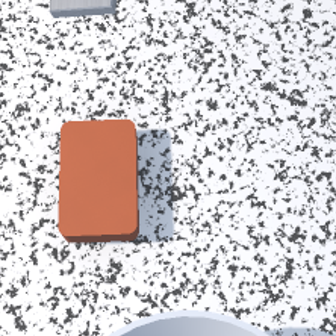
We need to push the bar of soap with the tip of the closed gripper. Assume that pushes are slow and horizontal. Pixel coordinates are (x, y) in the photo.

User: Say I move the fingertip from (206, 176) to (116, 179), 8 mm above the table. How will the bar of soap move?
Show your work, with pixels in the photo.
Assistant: In the photo, it goes mostly left.
The center of mass is at (99, 180).
The push's line passes through the center of mass.
Pushing left, through the center of mass, slides it with almost no turn.
Answer: It slides along with almost no turn.
